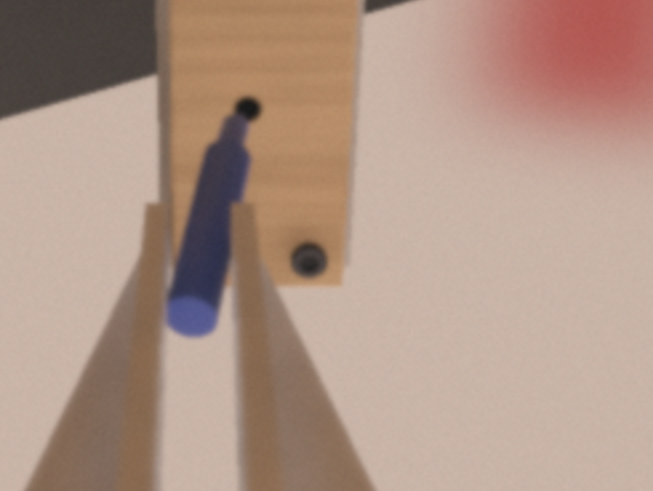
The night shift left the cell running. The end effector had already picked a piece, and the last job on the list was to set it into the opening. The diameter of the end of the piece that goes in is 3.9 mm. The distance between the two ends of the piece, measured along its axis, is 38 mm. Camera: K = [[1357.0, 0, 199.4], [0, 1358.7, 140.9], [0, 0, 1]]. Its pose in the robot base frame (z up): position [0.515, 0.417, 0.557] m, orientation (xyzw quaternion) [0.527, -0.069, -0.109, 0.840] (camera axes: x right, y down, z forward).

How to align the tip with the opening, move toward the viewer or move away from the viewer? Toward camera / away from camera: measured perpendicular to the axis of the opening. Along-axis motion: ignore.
away

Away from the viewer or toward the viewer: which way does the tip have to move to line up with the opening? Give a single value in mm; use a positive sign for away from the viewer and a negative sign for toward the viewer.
3

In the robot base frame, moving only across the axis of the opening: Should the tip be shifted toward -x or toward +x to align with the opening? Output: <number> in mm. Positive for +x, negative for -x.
2

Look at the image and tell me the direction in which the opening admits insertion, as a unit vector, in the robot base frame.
[-0.26, -0.97, 0.00]

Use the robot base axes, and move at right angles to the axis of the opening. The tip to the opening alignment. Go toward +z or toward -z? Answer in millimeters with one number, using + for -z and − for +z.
-3

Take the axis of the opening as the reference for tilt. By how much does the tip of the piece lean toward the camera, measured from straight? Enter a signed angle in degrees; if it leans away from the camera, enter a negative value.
11°

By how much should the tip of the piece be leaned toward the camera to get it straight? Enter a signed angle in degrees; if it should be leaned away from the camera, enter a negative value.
-11°

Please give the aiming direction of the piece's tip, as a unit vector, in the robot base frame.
[-0.10, -0.98, -0.20]

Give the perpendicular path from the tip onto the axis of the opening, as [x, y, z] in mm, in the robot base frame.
[2.0, -0.5, 3.2]

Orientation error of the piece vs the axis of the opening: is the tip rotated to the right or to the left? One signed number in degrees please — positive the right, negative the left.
10

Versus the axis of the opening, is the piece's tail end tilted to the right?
no

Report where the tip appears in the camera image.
(235, 122)

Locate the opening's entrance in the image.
(247, 109)

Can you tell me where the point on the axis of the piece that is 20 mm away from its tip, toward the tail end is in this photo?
(213, 216)

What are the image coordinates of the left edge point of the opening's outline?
(233, 110)

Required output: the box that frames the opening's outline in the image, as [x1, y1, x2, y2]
[233, 96, 262, 122]

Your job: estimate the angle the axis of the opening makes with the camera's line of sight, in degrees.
24

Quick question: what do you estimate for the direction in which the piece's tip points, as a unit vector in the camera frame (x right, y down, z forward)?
[0.16, -0.60, 0.79]

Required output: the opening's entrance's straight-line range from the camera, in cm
19.8 cm

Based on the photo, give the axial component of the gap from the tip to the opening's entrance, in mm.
11

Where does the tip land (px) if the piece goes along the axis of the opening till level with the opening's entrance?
(233, 89)

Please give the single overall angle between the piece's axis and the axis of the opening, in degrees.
15
